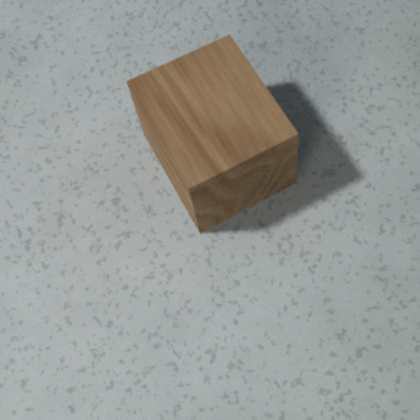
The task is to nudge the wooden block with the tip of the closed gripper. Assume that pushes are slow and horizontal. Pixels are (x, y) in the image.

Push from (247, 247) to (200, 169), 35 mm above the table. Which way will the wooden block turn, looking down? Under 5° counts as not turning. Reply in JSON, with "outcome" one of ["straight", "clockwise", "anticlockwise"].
{"outcome": "clockwise"}
